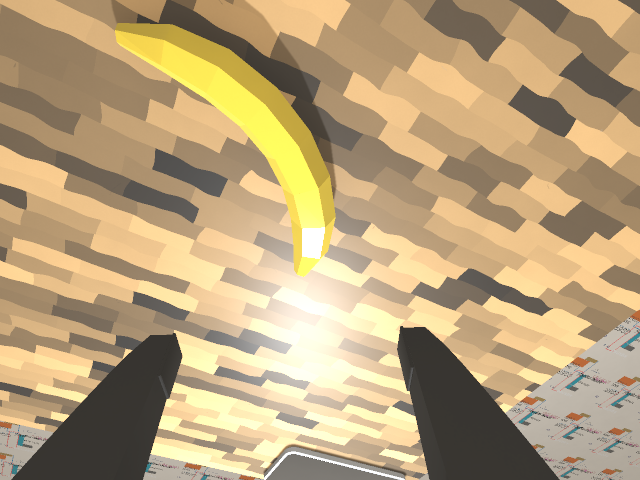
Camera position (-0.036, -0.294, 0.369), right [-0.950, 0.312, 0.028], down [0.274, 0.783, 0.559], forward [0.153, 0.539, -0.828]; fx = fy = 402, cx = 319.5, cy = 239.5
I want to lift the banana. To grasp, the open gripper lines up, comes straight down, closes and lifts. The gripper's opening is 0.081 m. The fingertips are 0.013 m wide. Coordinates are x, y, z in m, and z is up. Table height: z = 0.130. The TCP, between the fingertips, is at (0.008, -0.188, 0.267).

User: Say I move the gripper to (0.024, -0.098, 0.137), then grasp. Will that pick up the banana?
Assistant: No

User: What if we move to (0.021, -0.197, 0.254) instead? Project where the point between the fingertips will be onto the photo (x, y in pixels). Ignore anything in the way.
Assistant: (251, 309)

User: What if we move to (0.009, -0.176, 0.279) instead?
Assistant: (297, 390)

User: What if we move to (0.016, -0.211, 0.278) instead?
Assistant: (239, 326)
